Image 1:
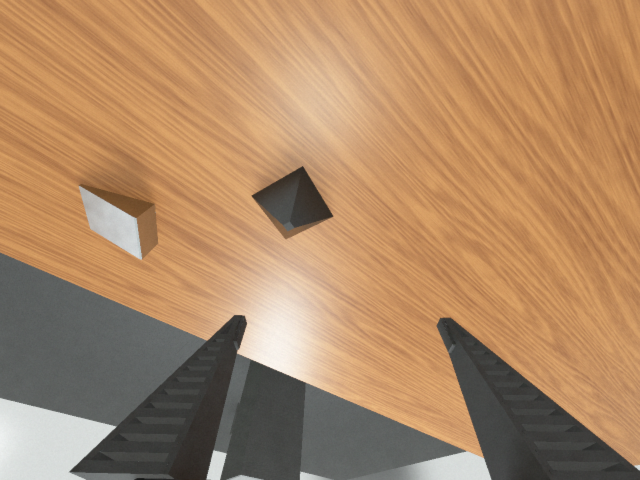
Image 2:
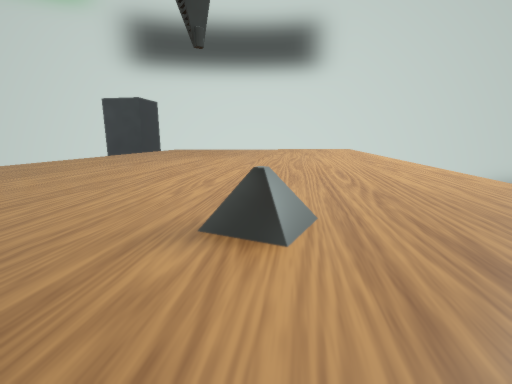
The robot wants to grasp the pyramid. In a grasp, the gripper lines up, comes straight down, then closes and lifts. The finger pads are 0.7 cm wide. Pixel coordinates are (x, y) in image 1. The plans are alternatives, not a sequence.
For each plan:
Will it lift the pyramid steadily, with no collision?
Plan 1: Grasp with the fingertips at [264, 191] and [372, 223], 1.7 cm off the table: No.
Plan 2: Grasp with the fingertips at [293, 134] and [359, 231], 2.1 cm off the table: No.
